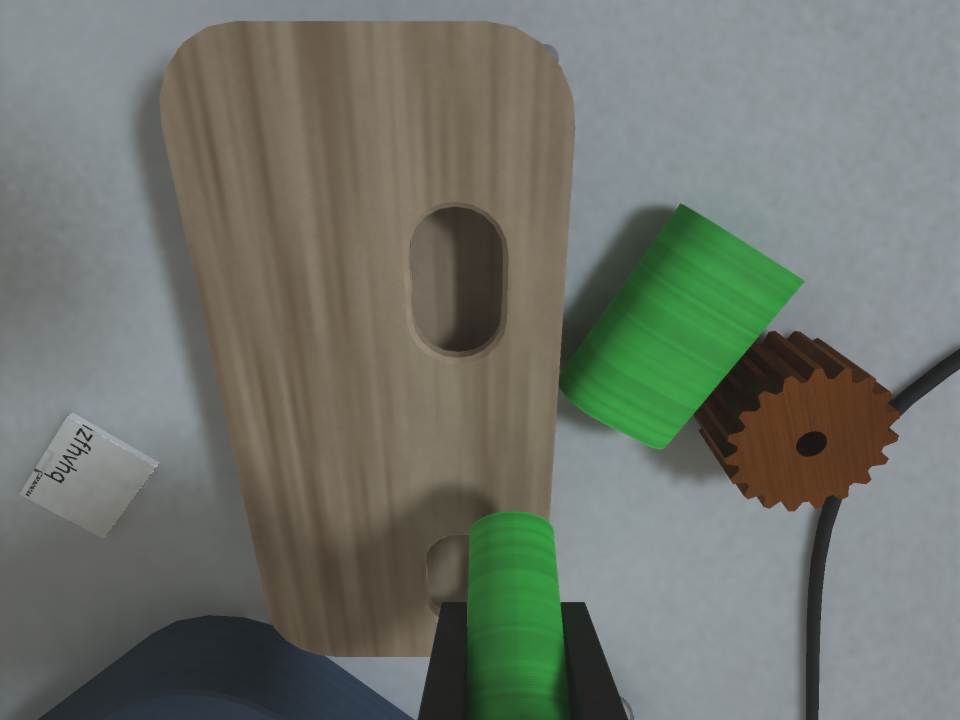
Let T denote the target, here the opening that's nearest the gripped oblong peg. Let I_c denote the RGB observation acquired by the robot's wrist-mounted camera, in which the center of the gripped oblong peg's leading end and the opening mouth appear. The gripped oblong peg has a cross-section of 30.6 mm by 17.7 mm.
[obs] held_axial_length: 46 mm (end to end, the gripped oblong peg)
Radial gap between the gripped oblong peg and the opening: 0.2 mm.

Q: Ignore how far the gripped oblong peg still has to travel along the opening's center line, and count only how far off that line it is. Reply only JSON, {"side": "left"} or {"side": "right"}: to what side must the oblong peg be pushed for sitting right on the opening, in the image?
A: {"side": "left"}

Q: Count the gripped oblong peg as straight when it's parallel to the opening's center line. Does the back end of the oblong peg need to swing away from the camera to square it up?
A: No

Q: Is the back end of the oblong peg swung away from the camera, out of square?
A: Yes

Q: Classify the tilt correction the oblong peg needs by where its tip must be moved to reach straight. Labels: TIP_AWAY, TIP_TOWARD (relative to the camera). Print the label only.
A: TIP_AWAY

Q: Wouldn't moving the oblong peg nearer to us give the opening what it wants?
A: No

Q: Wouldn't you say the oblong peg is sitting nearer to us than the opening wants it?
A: Yes

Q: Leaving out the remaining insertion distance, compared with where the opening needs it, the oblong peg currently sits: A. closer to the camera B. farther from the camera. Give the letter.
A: A
